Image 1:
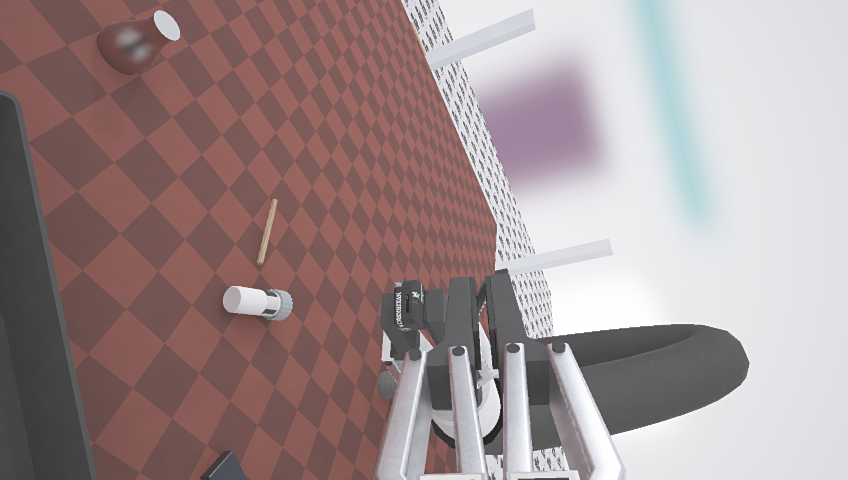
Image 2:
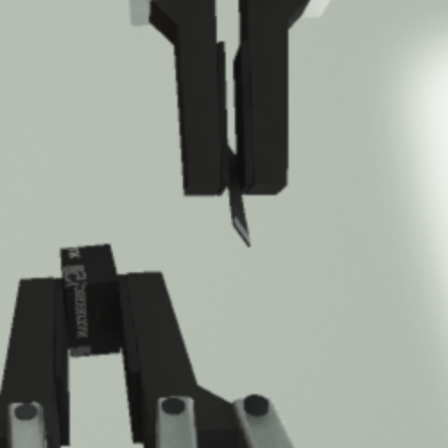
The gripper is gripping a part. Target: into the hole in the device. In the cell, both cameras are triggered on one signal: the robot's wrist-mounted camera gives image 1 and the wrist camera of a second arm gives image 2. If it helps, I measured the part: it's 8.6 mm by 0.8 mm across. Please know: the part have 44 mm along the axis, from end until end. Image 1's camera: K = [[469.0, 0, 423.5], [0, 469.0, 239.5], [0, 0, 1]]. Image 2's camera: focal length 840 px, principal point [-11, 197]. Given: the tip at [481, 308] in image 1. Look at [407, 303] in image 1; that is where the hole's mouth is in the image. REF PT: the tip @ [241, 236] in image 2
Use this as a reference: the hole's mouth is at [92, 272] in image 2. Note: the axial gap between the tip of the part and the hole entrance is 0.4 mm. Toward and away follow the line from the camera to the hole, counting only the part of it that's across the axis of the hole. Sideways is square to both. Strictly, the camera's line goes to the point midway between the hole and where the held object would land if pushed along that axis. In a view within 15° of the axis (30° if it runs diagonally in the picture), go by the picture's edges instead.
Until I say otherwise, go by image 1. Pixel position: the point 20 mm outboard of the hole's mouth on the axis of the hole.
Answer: [394, 293]

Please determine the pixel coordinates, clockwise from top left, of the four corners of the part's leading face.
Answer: [484, 300], [486, 301], [478, 316], [477, 315]

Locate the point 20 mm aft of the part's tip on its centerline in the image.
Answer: [481, 299]

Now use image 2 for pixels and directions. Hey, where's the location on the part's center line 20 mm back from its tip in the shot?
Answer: [234, 190]

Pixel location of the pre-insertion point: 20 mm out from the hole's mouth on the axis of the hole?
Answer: [83, 229]

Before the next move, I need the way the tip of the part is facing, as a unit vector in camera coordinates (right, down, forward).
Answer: [-0.14, 0.60, -0.79]

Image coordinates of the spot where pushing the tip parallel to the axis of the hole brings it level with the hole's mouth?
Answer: [242, 236]

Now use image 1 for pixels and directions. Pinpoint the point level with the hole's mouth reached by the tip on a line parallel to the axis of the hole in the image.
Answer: [481, 308]

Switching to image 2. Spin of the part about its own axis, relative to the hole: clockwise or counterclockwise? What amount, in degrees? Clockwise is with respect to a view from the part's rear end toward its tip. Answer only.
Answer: 31° clockwise

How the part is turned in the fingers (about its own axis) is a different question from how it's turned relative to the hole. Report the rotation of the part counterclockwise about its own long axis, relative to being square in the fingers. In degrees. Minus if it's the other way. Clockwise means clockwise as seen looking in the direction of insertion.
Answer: -31

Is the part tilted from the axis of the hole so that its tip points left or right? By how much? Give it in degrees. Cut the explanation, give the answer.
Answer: 10° left

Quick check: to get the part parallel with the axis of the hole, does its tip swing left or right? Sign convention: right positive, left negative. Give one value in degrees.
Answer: 10

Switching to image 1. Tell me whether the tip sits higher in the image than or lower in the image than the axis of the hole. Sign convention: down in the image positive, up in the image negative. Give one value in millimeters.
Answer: 5.7

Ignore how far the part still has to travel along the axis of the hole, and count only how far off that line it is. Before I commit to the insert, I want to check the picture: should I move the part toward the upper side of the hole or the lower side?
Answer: Move it toward the upper side in the picture.

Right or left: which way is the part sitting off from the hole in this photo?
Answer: right

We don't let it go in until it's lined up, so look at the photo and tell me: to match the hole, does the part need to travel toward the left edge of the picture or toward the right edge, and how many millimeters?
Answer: Toward the left edge, 39.8 mm
